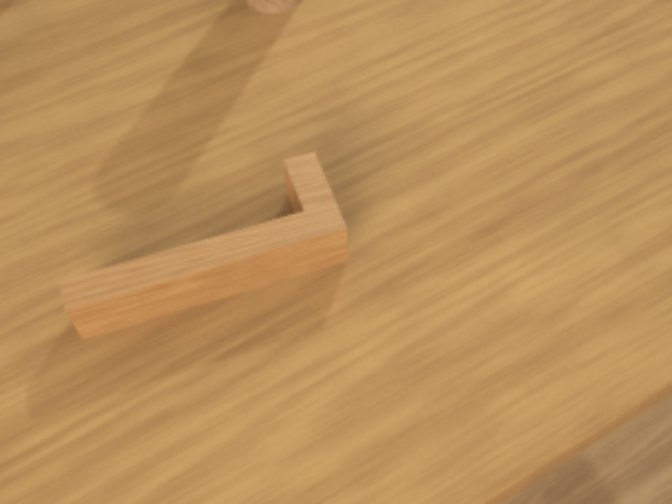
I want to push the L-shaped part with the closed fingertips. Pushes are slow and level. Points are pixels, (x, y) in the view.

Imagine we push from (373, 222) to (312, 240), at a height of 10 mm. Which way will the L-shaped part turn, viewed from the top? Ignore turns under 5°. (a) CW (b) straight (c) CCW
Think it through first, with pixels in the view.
In the view, it goes mostly left.
The center of mass is at (232, 255). Projected to the push's height, it's at (233, 260).
The push's line passes through the center of mass.
Pushing left, through the center of mass, slides it with almost no turn.
Answer: b
